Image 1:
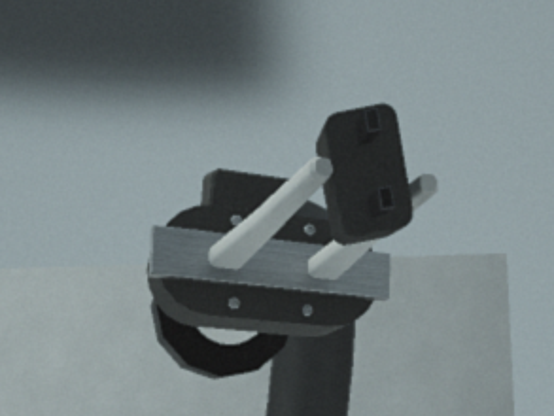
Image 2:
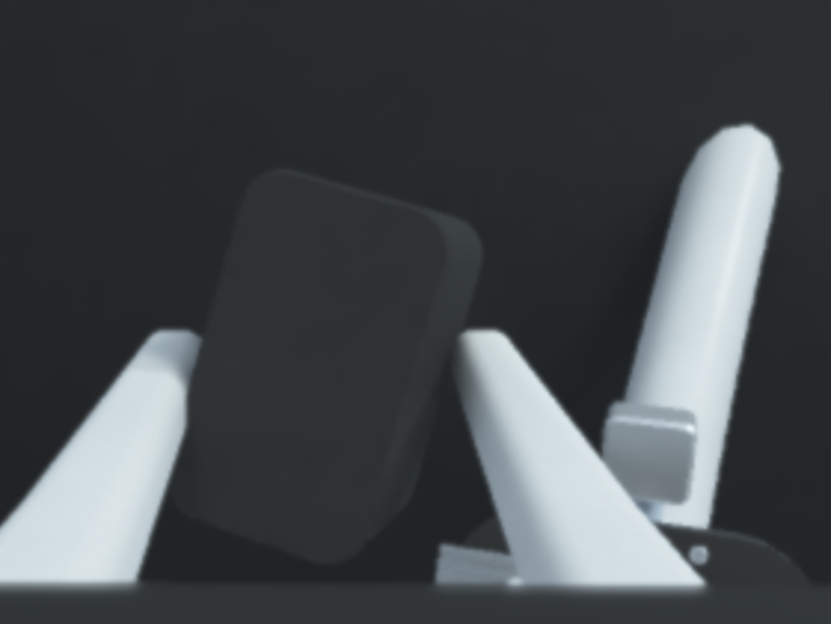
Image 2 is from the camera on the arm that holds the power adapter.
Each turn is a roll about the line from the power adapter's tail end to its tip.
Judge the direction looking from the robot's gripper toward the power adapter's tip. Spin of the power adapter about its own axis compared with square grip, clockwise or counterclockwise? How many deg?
16 degrees clockwise
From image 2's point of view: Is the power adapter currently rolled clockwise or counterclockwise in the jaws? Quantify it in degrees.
16 degrees clockwise
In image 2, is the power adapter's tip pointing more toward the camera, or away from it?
away
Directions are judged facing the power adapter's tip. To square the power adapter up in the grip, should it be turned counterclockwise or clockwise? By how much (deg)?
16 degrees clockwise
